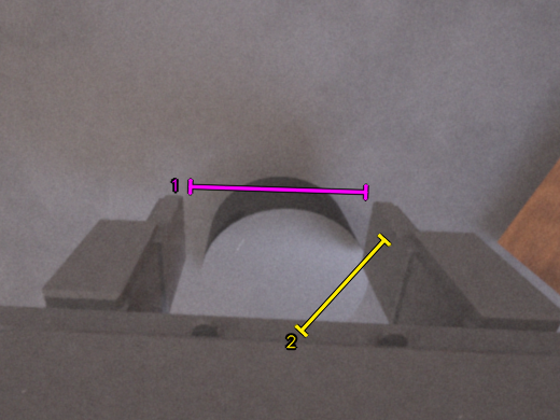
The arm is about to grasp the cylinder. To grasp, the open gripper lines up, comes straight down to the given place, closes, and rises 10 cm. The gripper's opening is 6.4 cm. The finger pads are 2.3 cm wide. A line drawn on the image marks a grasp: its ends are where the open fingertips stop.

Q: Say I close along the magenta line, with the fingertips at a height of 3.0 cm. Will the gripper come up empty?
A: Yes.
